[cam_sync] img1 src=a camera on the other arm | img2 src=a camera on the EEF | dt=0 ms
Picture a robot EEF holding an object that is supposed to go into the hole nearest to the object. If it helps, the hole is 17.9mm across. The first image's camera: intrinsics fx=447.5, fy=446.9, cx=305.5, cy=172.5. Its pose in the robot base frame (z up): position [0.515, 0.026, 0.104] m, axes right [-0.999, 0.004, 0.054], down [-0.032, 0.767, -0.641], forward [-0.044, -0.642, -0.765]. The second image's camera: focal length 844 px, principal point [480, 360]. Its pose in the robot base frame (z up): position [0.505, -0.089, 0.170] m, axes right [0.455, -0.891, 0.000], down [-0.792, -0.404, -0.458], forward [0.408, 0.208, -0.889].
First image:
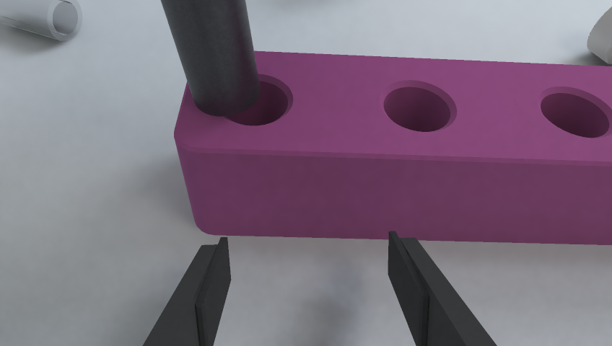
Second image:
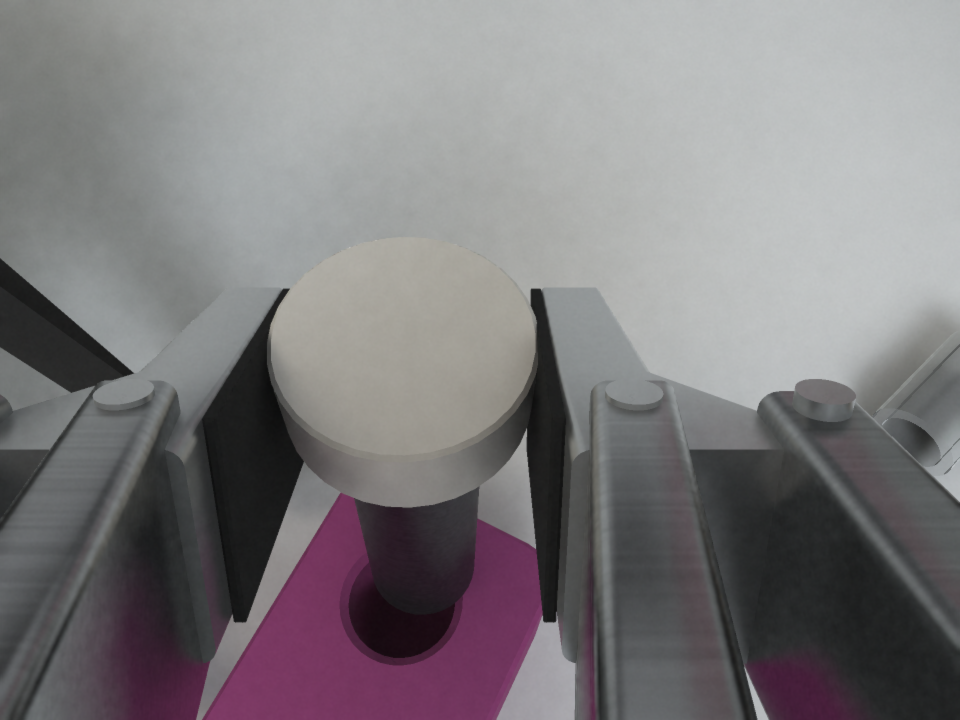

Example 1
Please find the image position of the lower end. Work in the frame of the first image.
[227, 92]
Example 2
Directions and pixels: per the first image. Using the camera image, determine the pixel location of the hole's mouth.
[253, 98]
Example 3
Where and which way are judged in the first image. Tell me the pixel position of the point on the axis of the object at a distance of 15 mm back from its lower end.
[214, 43]
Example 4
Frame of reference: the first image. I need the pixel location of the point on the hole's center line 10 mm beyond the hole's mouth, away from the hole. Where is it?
[252, 66]
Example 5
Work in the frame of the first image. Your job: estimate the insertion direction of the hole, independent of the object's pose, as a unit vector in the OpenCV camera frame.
[-0.05, 0.64, 0.77]
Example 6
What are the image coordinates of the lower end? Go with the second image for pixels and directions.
[423, 563]
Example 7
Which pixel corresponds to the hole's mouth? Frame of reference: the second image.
[401, 600]
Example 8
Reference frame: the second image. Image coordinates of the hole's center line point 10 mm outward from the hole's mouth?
[395, 587]
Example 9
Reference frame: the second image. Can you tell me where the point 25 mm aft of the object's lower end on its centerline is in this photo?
[418, 503]
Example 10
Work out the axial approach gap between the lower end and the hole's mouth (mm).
1.1
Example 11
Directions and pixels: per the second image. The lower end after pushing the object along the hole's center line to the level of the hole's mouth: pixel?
[423, 564]
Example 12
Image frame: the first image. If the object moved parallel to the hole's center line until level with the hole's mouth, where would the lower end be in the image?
[227, 96]
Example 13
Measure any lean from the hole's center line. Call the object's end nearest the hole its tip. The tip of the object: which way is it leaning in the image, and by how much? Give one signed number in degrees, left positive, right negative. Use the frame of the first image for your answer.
-6°
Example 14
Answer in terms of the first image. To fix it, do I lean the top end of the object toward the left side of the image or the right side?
Right side
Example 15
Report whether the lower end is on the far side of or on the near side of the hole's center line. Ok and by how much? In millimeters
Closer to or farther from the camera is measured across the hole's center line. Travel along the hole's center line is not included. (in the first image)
1.4 mm to the far side
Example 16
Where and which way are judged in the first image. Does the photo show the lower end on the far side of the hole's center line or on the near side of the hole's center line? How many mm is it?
1.4 mm to the far side
